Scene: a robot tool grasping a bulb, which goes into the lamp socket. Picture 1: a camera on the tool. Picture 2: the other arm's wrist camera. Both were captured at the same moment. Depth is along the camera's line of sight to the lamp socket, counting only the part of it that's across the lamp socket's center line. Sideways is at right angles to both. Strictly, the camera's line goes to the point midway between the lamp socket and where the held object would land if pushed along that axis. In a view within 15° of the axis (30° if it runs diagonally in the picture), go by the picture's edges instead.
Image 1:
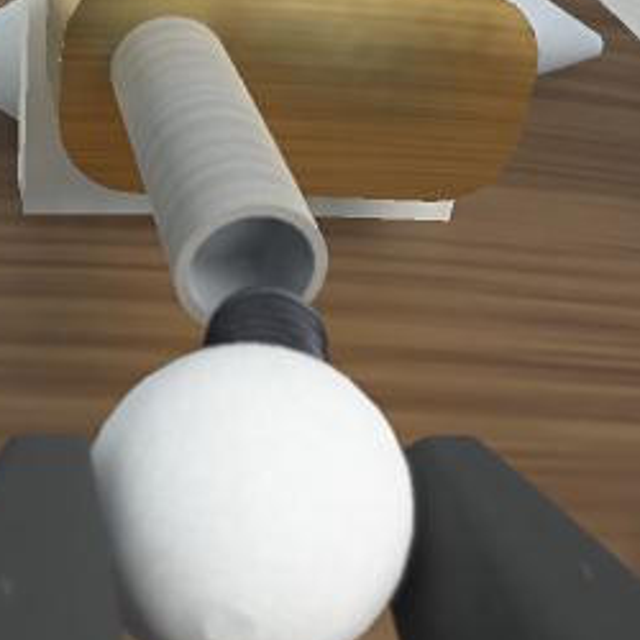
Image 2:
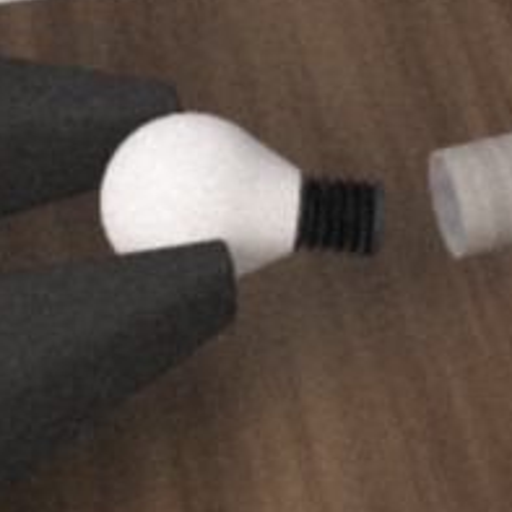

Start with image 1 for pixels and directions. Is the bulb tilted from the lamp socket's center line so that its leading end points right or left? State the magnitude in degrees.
12 deg right
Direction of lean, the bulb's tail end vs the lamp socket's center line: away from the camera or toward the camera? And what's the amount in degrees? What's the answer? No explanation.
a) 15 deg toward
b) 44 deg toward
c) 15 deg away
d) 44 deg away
a
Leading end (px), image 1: (266, 338)
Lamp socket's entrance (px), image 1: (252, 271)
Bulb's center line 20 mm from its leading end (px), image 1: (252, 460)
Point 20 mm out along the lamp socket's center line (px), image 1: (301, 403)
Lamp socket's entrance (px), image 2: (446, 204)
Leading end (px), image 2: (378, 219)
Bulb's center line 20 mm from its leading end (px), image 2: (239, 206)
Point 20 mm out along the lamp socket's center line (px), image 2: (313, 235)
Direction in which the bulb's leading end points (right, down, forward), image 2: [0.99, 0.10, 0.11]
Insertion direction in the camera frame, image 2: [0.95, -0.21, 0.22]
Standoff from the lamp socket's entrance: 10.1 mm
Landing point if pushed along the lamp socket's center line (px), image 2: (444, 204)
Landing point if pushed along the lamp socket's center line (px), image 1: (243, 276)
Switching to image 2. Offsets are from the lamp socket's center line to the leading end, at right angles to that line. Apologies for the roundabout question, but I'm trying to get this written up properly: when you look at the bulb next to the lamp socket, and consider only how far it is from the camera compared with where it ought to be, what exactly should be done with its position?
Move it closer to the camera
